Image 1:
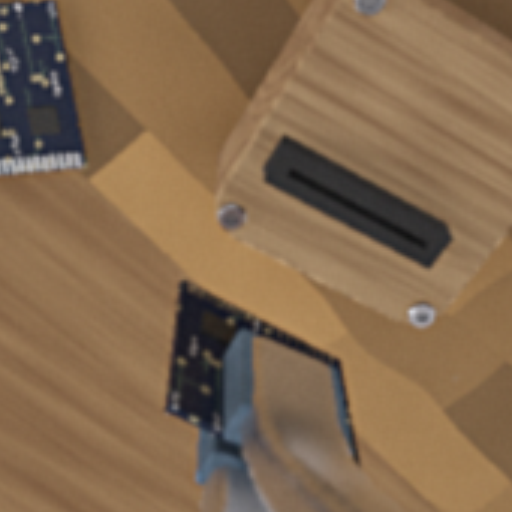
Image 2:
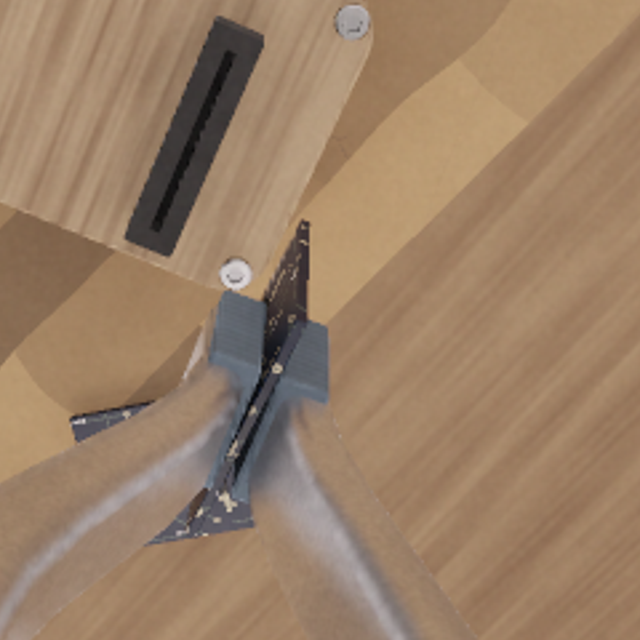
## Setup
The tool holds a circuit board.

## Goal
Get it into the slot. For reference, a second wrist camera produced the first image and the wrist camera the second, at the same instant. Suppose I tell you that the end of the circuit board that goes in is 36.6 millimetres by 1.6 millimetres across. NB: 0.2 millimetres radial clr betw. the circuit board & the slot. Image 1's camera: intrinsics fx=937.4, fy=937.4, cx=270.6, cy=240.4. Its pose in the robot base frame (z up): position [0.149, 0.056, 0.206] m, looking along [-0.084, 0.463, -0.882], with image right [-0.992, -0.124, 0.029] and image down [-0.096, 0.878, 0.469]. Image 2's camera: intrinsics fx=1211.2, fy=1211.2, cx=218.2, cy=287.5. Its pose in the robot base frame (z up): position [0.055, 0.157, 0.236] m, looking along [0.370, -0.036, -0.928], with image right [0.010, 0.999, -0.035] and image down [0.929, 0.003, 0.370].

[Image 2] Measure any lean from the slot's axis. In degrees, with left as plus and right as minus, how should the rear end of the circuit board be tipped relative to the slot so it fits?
-2.5°

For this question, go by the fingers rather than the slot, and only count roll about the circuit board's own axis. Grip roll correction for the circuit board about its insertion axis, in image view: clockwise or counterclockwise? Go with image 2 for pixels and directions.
counterclockwise

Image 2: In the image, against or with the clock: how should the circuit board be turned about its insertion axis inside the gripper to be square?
against the clock

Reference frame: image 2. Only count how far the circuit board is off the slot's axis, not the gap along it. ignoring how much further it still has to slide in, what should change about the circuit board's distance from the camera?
make it closer

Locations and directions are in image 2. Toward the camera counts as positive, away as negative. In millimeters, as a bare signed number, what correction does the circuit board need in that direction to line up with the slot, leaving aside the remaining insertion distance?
19.8

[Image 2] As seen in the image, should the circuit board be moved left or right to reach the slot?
Left

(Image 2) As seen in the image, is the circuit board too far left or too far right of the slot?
Too far right
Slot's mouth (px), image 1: (360, 210)
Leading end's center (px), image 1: (261, 322)
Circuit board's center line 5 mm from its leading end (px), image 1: (262, 335)
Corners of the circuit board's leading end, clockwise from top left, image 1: (182, 277), (340, 358), (336, 364), (178, 283)
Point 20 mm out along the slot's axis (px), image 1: (371, 253)
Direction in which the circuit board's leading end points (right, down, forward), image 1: [-0.04, -0.43, 0.90]
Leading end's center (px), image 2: (258, 314)
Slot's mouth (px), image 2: (191, 144)
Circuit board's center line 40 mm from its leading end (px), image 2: (244, 427)
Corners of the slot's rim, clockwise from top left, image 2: (226, 49), (236, 53), (159, 233), (149, 229)
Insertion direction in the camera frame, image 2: [0.03, -0.37, 0.93]
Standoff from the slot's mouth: 30.1 mm
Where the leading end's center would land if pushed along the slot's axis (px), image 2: (258, 252)
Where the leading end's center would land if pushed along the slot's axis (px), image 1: (258, 249)

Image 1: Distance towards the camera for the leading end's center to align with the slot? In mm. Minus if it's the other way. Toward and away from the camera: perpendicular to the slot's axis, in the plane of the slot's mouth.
6.3

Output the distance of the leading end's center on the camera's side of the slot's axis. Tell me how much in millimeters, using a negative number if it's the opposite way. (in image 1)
-6.3
